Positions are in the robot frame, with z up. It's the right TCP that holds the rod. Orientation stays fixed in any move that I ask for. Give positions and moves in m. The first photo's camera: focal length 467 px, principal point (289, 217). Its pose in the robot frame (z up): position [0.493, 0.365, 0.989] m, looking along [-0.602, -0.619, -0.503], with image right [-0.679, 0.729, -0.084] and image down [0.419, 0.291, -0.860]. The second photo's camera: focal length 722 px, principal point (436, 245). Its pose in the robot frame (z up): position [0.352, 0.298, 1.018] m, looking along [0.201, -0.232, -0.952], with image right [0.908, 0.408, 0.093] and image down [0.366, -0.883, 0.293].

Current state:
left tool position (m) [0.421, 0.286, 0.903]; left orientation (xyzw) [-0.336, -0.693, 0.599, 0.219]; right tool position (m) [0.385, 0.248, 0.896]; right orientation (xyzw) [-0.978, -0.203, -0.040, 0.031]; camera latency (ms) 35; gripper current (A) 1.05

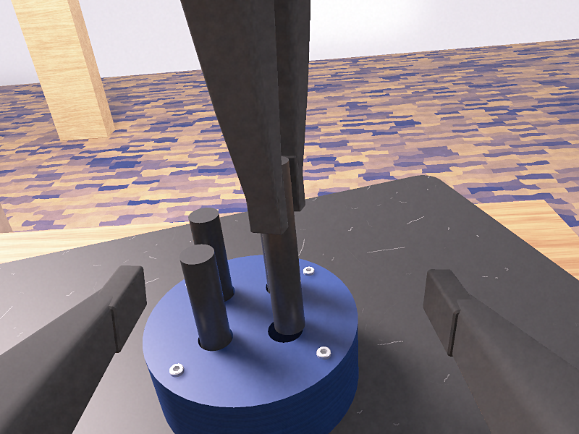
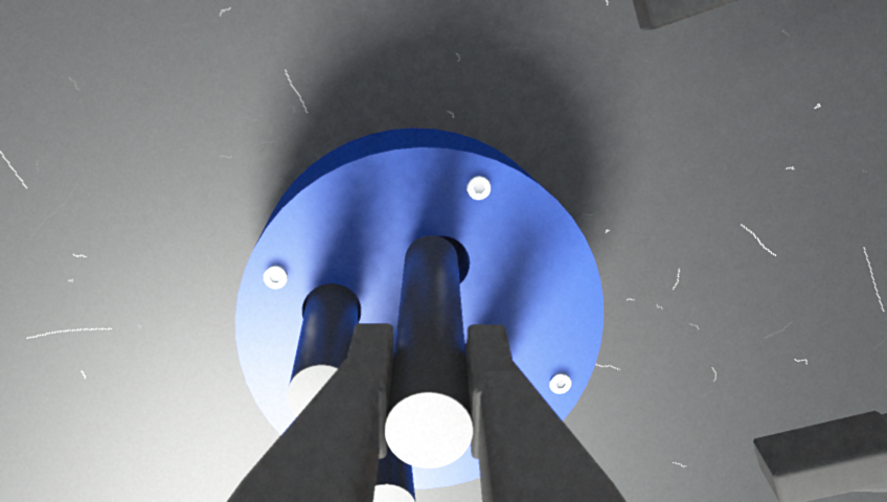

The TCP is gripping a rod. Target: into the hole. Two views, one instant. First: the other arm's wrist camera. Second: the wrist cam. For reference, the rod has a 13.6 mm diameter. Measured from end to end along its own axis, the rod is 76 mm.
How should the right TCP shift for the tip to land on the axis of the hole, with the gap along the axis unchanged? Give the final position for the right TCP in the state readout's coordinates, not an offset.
[0.388, 0.248, 0.896]

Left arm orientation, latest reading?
[-0.336, -0.693, 0.599, 0.219]
